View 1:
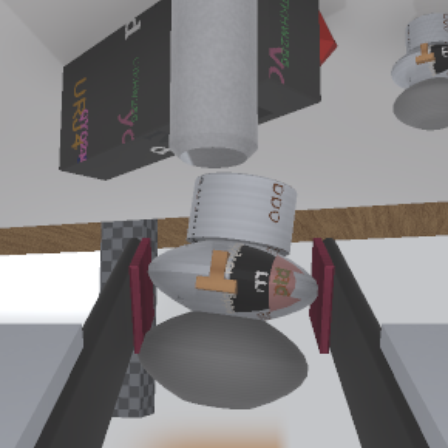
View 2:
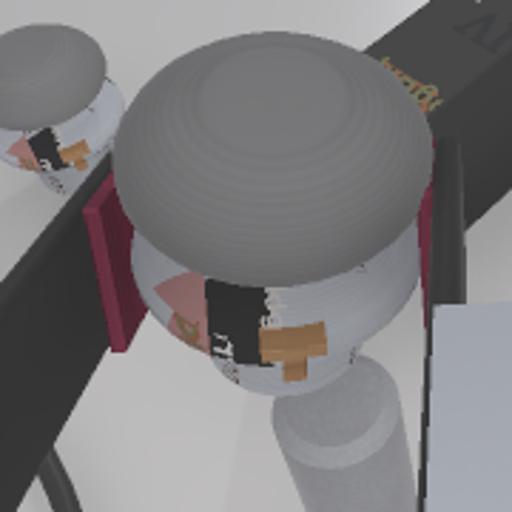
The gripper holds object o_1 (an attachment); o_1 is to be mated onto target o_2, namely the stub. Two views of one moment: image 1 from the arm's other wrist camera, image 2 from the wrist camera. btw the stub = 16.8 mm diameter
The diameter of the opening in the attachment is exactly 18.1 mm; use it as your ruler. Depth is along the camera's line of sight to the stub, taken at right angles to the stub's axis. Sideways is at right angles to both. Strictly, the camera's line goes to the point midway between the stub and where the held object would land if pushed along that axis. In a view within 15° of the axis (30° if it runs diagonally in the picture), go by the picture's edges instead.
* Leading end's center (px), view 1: [246, 187]
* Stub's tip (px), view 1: [213, 158]
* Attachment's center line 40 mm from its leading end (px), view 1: [219, 383]
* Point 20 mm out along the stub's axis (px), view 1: [213, 262]
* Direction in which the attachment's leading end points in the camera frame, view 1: [0.14, -0.98, 0.11]
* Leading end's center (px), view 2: [286, 326]
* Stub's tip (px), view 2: [333, 400]
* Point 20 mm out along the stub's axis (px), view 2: [310, 320]
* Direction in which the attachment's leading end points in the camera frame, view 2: [-0.13, 0.65, 0.75]
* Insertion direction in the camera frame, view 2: [0.00, 0.63, 0.77]
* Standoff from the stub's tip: 3.0 mm
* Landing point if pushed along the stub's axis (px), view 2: [290, 338]
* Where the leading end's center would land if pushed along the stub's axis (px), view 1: [246, 173]

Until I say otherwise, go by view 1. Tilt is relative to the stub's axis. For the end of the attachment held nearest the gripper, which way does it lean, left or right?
left

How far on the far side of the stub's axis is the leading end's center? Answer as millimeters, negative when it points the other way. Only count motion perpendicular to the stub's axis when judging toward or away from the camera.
9.7

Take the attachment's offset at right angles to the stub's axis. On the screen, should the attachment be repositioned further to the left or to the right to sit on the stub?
It should be repositioned further to the left.
